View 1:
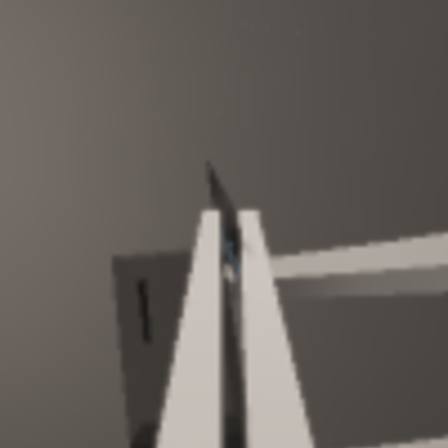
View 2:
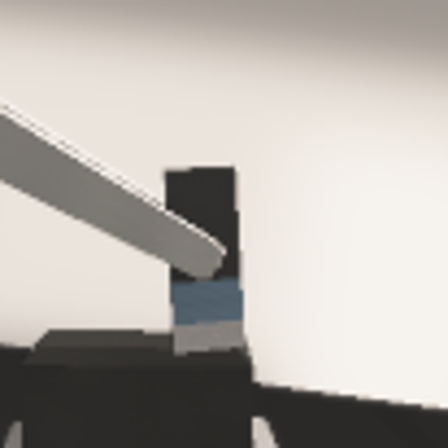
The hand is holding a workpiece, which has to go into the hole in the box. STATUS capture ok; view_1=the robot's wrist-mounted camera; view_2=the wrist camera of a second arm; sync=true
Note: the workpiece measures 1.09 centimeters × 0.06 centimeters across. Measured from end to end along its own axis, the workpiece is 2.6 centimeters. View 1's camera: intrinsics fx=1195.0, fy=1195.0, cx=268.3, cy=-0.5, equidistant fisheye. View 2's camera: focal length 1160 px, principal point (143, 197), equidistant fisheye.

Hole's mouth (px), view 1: (144, 310)
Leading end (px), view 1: (232, 269)
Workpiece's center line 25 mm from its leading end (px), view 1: (223, 194)
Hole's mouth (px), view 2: (172, 333)
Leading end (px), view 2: (209, 349)
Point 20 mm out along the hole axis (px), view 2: (172, 206)
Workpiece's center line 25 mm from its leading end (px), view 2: (200, 176)
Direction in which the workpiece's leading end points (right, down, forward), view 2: [0.06, 1.00, 0.01]
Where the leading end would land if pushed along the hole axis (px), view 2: (209, 352)
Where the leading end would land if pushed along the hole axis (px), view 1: (232, 270)

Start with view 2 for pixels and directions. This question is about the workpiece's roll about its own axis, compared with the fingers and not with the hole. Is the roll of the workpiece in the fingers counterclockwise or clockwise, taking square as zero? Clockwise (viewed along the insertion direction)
Counterclockwise

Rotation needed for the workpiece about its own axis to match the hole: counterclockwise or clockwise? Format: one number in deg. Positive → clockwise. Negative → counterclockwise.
17

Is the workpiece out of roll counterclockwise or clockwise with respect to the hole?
Counterclockwise

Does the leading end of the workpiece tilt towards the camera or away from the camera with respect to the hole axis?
Towards

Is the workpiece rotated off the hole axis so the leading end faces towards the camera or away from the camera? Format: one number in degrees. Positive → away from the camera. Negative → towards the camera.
-3

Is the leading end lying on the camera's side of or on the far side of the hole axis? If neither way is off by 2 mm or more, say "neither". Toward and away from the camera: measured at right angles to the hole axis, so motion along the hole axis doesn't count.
Camera's side

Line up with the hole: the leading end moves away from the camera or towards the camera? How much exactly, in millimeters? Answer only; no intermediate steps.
Away, 15.1 mm

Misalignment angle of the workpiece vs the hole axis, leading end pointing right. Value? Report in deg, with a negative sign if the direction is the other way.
3

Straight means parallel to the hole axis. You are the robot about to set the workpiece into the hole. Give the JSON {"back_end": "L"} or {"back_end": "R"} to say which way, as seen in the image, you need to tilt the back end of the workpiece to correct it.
{"back_end": "R"}

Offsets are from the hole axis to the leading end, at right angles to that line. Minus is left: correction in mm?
-5.7 mm

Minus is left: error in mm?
5.7 mm

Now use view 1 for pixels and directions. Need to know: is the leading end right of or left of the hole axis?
Right

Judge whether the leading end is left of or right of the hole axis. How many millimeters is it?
Right, 14.7 mm
